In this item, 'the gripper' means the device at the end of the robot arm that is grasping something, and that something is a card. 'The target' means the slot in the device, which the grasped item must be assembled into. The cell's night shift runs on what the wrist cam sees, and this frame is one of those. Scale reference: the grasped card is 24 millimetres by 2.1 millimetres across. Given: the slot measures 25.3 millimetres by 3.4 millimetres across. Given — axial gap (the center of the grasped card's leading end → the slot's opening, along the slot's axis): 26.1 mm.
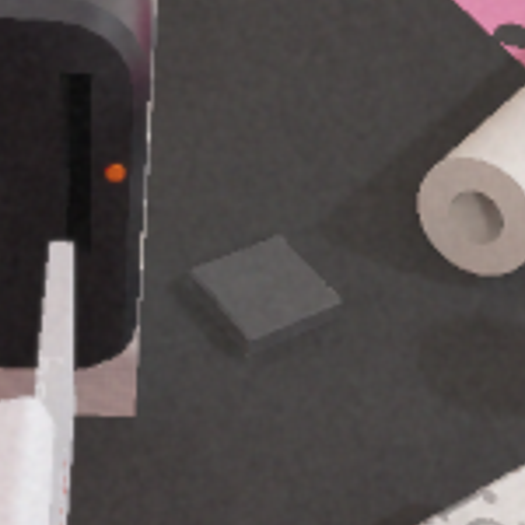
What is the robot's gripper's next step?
It's lined up and straight, so guide it straight in.

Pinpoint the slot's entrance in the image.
[76, 169]

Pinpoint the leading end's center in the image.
[63, 331]

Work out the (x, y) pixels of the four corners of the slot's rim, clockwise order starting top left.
[59, 72], [91, 74], [90, 253], [63, 252]

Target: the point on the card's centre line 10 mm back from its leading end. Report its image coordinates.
[57, 407]

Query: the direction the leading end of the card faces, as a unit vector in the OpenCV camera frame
[0.01, -0.79, 0.62]

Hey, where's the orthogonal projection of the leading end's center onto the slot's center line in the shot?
[62, 334]

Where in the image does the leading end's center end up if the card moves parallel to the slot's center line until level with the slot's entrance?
[77, 167]
